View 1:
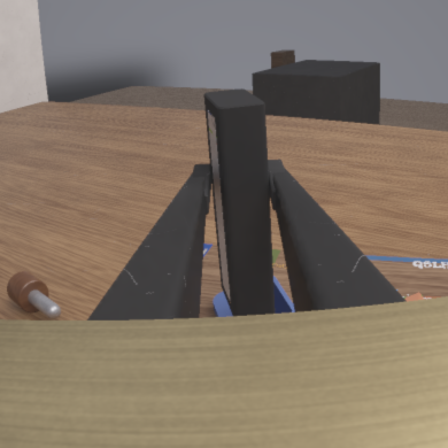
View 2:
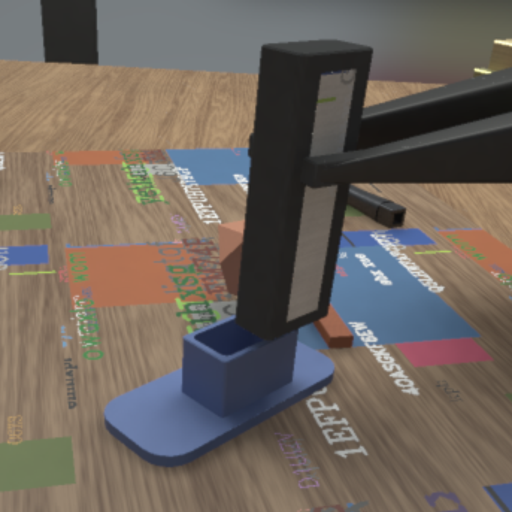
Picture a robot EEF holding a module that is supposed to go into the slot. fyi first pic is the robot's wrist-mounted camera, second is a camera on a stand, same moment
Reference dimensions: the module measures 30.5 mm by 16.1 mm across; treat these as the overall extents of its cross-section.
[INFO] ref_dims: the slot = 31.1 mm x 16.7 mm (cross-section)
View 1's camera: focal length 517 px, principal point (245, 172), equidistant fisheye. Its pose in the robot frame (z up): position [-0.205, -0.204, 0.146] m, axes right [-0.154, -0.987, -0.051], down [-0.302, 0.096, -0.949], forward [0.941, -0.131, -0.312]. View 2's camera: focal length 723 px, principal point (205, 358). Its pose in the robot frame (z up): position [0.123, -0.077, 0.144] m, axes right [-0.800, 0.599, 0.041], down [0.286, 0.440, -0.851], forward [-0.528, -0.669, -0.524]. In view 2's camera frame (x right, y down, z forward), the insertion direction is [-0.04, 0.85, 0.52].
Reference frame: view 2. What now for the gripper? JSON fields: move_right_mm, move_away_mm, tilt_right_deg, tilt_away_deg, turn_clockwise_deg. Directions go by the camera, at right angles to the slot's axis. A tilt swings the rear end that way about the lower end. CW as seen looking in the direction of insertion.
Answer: {"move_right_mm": -12.7, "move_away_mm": -0.3, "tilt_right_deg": -1, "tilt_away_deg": 0, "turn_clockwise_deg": -1}

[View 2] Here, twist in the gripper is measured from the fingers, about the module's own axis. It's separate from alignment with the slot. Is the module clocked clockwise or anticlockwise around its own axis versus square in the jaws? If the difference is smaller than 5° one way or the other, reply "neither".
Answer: anticlockwise
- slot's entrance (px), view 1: (263, 297)
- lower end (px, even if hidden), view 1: (247, 300)
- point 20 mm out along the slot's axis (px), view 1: (261, 257)
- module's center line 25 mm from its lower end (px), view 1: (243, 246)
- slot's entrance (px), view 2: (242, 331)
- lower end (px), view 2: (281, 319)
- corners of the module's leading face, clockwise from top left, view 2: (233, 322), (295, 298), (328, 315), (267, 341)
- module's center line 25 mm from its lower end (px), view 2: (291, 248)
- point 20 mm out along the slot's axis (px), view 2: (246, 277)
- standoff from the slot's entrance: 5.9 mm
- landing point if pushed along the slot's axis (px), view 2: (280, 334)
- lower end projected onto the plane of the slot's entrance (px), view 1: (247, 312)

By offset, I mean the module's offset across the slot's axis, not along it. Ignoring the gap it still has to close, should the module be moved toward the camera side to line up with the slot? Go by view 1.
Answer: No

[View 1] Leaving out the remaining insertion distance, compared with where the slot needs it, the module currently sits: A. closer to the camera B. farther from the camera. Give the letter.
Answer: A

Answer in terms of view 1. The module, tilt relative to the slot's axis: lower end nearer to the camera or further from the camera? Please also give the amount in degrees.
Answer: further, 1°
